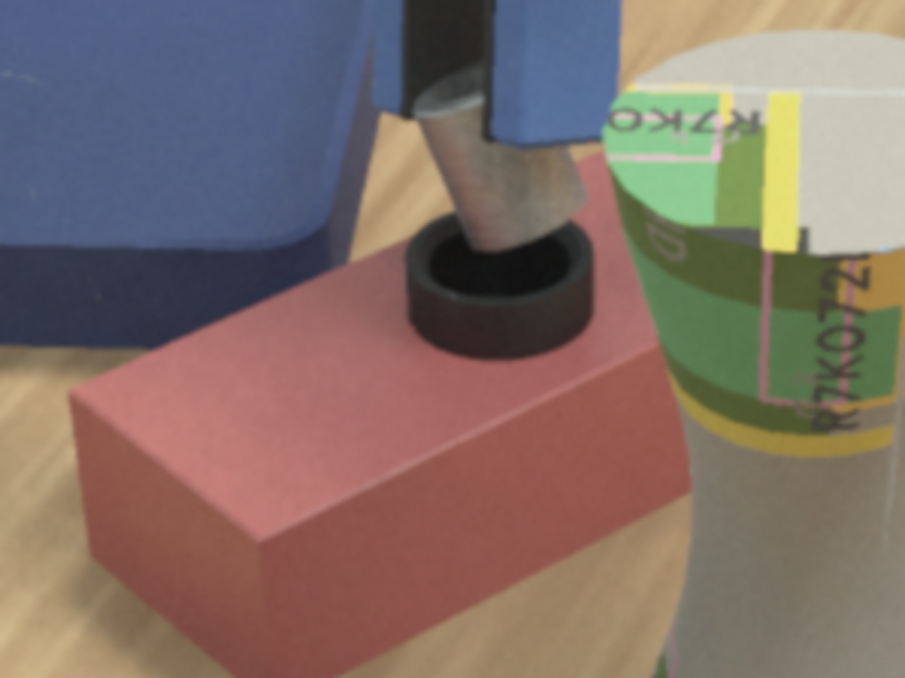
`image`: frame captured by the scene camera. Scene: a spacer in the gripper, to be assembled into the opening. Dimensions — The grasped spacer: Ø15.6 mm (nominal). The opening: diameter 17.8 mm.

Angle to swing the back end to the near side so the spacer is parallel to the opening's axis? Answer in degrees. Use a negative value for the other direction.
12

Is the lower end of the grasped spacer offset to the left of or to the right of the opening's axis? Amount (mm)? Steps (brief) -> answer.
Leading end at [528, 218], opening at [499, 253]
Gap along the axis ≈ 5.5 mm
Pushed straight in, it lands at [529, 256]
Its miss has a component of 30.1 px right
Scale that way ≈ 8.1 px/mm
Offset = 30.1 / 8.1 = 3.7 mm
Final answer: 3.7 mm right

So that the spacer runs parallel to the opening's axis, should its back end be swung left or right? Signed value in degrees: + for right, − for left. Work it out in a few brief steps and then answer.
Leading end at [528, 218]
10 mm back along its center line: [497, 145]
If it were straight, that would be at [527, 146]
The difference has a component of 29.6 px left
At about 8.3 px/mm, that's 29.6 / 8.3 = 3.6 mm
Its back end leans asin(3.6 / 10) = 21° that way, so its leading end points right
Final answer: 21
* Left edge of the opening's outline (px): [427, 255]
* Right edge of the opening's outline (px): [571, 251]
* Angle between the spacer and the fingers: 26 degrees
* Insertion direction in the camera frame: [0.03, 0.76, 0.65]
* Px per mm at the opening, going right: 8.1
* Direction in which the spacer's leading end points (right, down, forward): [0.39, 0.81, 0.43]
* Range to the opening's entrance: 39.4 cm
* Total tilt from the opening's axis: 24 degrees
